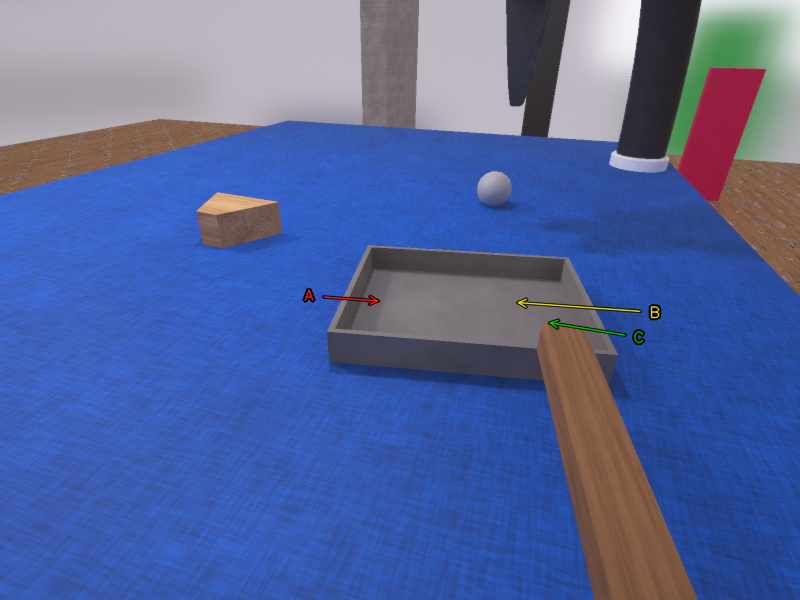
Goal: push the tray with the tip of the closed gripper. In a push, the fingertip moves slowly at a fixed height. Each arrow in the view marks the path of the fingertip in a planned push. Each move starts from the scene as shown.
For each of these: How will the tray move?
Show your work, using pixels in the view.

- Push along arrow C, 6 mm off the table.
Center of mass: (464, 308)
Path: (625, 335) to (550, 322)
The line of the push goes through the center of mass.
That leaves almost no lever to turn it.
Answer: It slides along with almost no turn.

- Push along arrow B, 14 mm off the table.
Center of mass: (464, 308)
Path: (640, 311) to (518, 302)
The line of the push goes through the center of mass.
That leaves almost no lever to turn it.
Answer: It slides along with almost no turn.
